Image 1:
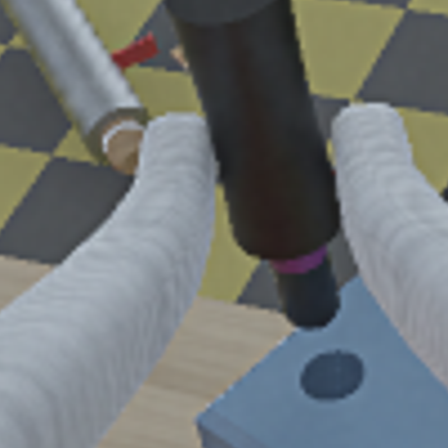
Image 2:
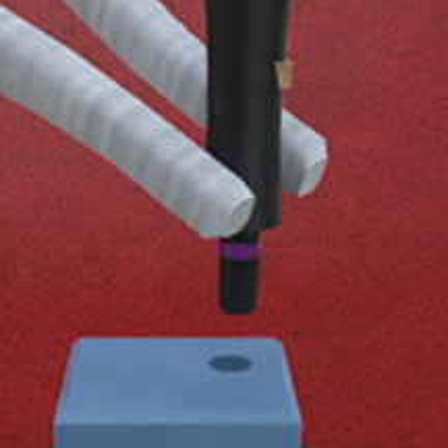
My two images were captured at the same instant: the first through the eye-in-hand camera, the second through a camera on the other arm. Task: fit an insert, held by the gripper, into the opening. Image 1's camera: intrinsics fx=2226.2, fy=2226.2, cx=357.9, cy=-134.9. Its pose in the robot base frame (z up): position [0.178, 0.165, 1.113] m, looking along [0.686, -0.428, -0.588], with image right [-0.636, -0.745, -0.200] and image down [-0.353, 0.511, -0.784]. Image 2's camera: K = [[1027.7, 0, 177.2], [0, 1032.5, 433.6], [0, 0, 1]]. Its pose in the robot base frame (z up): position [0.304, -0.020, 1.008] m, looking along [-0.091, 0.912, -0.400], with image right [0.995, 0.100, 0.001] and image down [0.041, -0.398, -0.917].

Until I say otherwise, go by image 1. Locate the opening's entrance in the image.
(332, 375)
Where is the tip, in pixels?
(313, 311)
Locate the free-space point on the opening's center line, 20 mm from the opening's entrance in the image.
(290, 212)
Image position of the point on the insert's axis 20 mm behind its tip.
(267, 141)
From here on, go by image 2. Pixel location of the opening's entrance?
(230, 363)
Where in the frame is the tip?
(237, 309)
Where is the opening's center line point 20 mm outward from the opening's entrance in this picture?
(233, 209)
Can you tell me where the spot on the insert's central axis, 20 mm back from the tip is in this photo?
(243, 147)
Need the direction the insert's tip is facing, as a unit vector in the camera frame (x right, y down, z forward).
[-0.01, 0.90, 0.44]
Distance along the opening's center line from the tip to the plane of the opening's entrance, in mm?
7.4 mm
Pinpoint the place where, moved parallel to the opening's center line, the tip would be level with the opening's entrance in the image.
(236, 364)
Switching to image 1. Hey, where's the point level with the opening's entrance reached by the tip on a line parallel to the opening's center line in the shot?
(328, 369)
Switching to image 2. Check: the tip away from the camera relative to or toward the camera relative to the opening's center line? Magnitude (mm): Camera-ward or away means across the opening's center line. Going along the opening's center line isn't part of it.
Toward, 0.2 mm
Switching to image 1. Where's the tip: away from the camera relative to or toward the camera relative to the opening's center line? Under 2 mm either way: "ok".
ok
